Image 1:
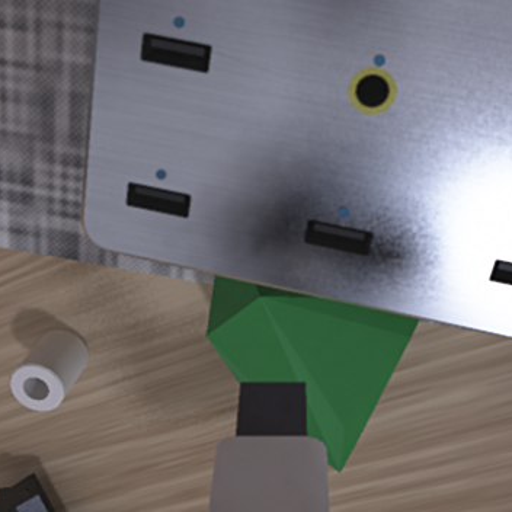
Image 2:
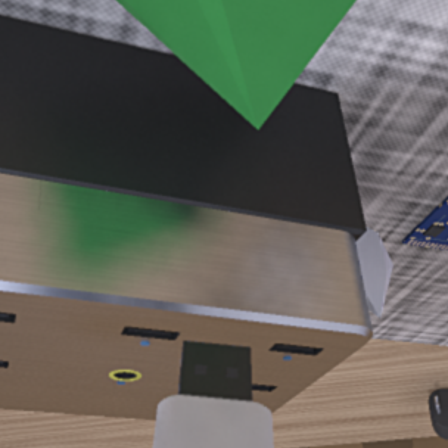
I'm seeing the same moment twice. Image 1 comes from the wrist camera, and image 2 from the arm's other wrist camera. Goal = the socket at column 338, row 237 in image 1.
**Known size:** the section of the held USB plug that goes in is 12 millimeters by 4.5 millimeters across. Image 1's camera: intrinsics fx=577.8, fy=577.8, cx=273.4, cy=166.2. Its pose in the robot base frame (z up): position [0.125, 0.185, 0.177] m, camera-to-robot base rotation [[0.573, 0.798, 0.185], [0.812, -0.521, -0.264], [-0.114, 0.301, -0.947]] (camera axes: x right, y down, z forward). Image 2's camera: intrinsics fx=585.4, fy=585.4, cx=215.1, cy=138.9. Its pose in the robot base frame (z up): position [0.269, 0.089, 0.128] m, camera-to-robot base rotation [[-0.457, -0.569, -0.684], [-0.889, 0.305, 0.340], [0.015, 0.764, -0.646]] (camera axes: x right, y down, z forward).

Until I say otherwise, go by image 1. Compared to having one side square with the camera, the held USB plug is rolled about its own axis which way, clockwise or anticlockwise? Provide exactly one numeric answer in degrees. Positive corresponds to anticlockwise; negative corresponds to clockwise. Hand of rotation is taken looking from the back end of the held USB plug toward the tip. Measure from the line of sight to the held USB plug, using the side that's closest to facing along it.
4
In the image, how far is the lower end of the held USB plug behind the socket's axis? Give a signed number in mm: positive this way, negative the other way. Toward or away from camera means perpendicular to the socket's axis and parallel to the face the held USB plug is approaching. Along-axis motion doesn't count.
25.8
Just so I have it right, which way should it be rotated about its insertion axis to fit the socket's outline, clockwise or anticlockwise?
Clockwise
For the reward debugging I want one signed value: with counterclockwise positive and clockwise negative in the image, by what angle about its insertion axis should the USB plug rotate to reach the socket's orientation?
-12°
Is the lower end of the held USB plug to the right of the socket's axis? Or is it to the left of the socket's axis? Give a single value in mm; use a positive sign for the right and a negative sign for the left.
-8.8
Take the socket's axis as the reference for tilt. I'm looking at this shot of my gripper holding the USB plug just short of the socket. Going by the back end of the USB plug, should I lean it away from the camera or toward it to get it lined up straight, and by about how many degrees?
Toward the camera, 15°
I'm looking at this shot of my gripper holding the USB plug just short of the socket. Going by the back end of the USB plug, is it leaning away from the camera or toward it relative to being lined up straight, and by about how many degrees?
Away from the camera, 15°
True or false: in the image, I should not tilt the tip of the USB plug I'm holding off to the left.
True
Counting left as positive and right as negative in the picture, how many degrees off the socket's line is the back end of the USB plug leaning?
-6°
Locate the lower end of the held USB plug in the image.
x=273, y=388
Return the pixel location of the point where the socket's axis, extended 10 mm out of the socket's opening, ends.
x=337, y=262
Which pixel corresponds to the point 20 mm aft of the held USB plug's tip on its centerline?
x=269, y=501
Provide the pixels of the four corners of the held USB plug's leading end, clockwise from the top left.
x=239, y=381, x=306, y=380, x=306, y=396, x=241, y=396
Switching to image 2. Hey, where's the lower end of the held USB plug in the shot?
x=215, y=350
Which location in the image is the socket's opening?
x=150, y=333
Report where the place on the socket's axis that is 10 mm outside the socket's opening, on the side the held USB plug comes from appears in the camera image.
x=147, y=380
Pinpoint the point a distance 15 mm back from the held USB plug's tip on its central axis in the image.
x=213, y=432
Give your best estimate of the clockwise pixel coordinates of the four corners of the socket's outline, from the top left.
x=124, y=325, x=181, y=332, x=175, y=340, x=120, y=334
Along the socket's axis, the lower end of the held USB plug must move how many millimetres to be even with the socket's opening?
12.6 mm
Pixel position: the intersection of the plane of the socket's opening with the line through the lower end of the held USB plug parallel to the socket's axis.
x=214, y=284
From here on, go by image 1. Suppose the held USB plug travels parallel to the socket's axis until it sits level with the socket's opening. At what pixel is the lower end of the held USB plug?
x=280, y=347
